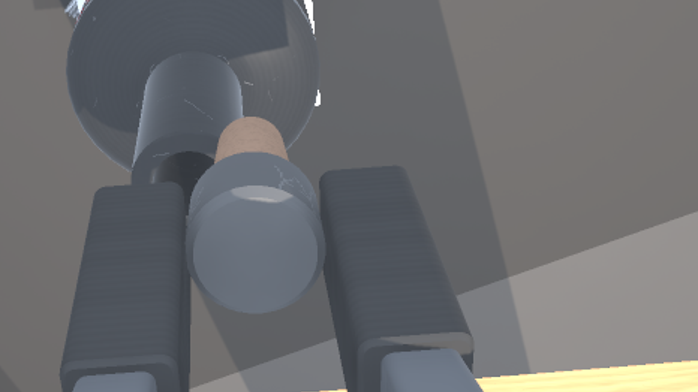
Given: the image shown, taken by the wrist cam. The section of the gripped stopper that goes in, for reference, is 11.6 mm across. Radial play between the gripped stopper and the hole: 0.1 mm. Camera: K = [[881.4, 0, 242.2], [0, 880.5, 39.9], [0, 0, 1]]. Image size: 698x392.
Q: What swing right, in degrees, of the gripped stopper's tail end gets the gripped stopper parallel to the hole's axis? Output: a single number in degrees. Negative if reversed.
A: 1

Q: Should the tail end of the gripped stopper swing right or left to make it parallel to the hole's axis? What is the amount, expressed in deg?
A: 1 deg right

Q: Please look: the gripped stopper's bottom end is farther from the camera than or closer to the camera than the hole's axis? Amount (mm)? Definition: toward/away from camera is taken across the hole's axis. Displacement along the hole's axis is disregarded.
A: 9.7 mm closer

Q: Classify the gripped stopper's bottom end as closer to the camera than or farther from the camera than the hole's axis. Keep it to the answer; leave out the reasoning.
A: Closer

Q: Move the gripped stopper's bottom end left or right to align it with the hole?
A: Left

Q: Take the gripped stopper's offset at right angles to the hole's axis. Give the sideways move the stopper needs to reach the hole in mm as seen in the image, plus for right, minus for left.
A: -9.6 mm

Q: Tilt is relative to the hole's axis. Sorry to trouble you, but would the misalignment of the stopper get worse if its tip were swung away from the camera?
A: Yes

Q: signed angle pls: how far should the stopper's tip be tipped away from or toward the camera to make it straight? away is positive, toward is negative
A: -7°
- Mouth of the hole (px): [189, 183]
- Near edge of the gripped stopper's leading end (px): [250, 116]
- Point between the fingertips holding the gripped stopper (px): [253, 225]
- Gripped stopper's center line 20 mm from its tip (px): [253, 205]
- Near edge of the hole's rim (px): [188, 151]
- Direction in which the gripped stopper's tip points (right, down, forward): [-0.01, -0.25, 0.97]
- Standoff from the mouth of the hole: 6.1 mm
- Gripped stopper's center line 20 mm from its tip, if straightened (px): [257, 222]
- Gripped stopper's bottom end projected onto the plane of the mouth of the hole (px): [249, 128]
